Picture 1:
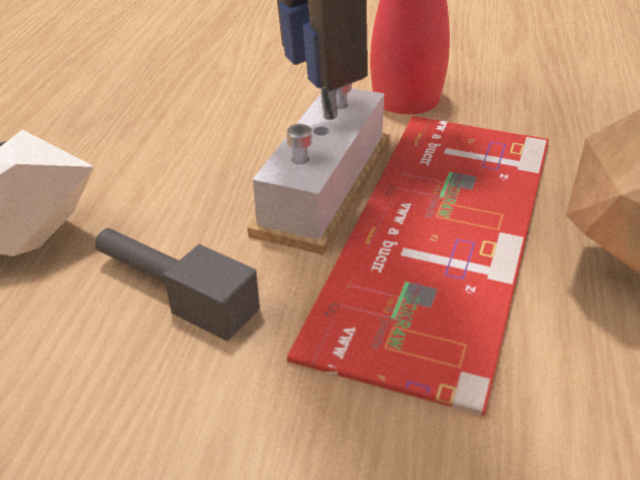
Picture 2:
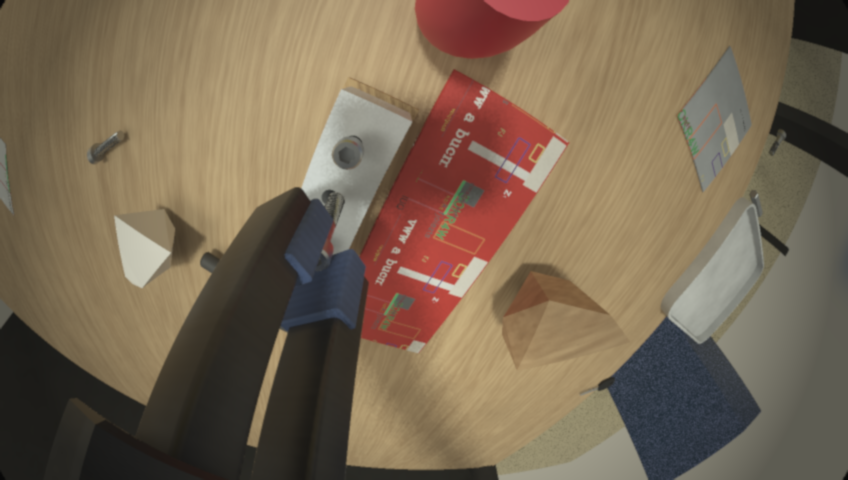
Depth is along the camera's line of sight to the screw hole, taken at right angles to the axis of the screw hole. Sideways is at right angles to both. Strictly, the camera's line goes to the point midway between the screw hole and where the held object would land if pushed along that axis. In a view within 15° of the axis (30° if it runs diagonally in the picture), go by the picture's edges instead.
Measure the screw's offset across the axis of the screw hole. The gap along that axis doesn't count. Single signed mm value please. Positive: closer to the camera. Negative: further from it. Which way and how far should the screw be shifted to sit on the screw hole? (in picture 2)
-3.4

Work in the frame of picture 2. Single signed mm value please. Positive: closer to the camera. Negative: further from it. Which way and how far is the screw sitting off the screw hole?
3.4

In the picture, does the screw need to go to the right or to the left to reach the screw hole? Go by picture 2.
It needs to go to the left.

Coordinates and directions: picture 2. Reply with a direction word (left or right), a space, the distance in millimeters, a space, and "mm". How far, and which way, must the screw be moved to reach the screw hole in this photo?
left 2.4 mm

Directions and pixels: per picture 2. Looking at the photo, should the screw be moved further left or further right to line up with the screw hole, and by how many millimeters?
Further left, 2.4 mm

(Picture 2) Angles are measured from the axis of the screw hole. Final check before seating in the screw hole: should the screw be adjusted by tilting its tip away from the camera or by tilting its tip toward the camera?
It should be adjusted by tilting its tip 8° away from the camera.
